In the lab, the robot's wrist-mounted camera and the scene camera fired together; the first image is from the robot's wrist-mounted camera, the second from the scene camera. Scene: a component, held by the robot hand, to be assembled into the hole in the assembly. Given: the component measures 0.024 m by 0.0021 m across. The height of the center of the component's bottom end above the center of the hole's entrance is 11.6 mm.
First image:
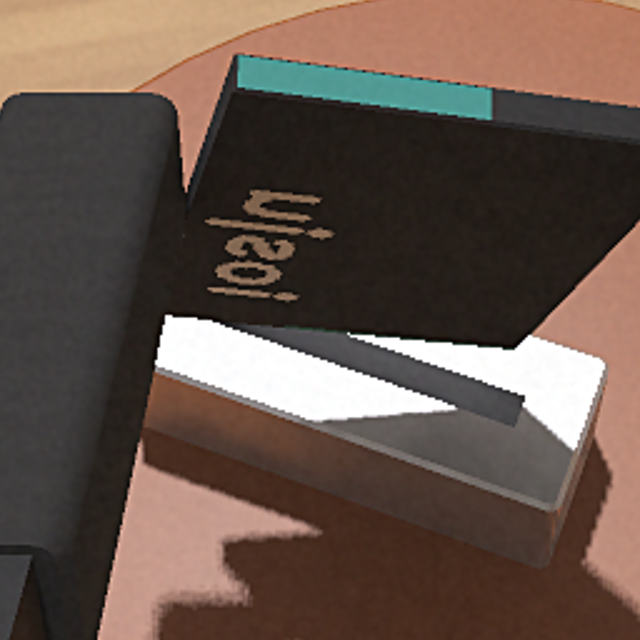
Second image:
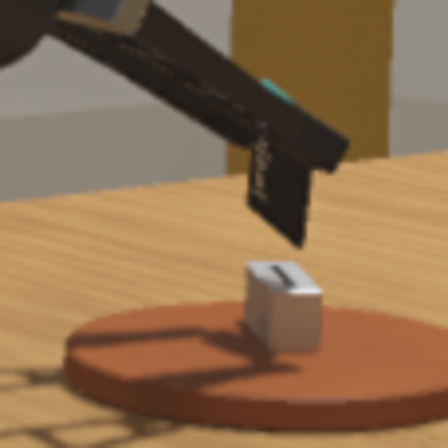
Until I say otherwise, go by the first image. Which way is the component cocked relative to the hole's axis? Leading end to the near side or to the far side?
far side
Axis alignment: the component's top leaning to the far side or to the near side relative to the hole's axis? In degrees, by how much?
near side, 6.1°
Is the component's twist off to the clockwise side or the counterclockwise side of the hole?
counterclockwise
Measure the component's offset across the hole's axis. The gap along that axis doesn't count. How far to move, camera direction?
2.3 mm away from the camera.
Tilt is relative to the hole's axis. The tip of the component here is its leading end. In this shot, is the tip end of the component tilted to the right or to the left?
It's tilted to the left.
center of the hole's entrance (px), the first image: (358,355)
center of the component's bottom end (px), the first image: (337,318)
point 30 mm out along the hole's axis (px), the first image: (339,144)
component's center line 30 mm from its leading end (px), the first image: (466,120)
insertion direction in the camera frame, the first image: [0.00, 0.47, 0.88]
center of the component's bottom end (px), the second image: (274,227)
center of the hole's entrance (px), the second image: (283,276)
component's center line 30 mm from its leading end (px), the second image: (287,108)
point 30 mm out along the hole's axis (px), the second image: (287,148)
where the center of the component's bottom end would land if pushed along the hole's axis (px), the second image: (272,276)
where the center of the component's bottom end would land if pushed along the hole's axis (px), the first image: (344,386)
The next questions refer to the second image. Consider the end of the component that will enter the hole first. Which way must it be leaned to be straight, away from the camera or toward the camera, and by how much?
Toward the camera, 15.1°
